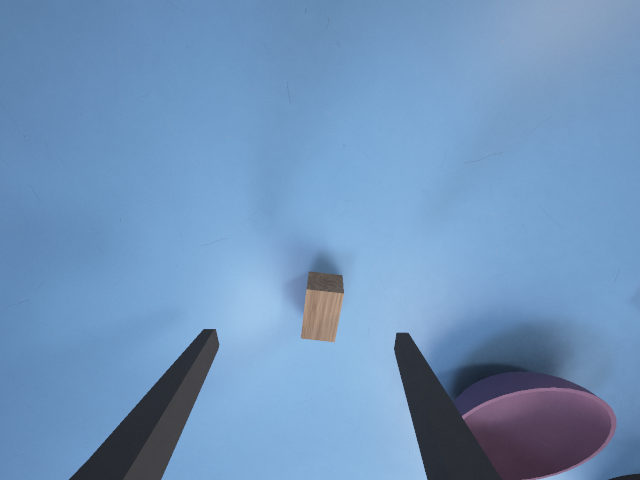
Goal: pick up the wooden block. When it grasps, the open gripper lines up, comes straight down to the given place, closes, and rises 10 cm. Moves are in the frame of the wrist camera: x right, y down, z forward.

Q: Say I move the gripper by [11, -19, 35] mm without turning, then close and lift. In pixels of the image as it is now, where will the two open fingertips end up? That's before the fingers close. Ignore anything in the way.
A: [257, 283] and [395, 285]

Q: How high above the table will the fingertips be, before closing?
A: 8 mm

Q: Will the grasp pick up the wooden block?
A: Yes
